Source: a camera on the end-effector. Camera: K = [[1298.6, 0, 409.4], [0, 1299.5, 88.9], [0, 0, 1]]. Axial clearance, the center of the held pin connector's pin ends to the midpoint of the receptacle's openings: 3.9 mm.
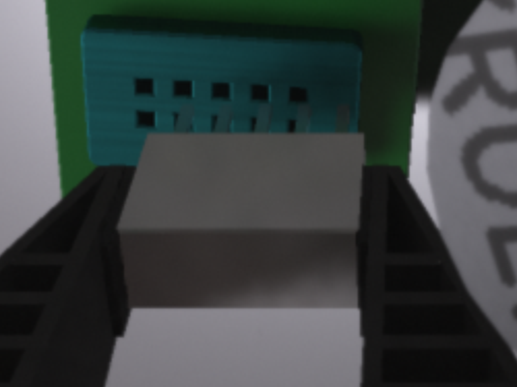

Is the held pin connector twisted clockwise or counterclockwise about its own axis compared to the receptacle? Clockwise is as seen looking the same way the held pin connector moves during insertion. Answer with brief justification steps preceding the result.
Across its leading end, its midline runs from (184, 125) to (350, 125)
Matched to the receptacle, that would run from (183, 121) to (350, 130)
So it's rolled about 4° counterclockwise
Final answer: counterclockwise
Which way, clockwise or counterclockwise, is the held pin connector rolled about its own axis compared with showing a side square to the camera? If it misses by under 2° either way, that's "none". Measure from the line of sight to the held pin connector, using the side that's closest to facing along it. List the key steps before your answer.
Across its leading end, its midline runs from (184, 125) to (350, 125)
Square to the camera, that would run from (184, 111) to (348, 140)
So it's rolled about 12° counterclockwise
Final answer: counterclockwise
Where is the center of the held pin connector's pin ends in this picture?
(267, 125)
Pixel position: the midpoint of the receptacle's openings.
(221, 107)
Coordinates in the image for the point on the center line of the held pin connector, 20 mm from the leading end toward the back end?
(250, 214)
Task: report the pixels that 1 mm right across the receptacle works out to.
7.5
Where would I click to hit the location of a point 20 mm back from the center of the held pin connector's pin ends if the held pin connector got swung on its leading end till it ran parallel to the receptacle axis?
(250, 214)
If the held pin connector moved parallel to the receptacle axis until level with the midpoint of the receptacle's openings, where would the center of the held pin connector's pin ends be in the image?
(269, 110)
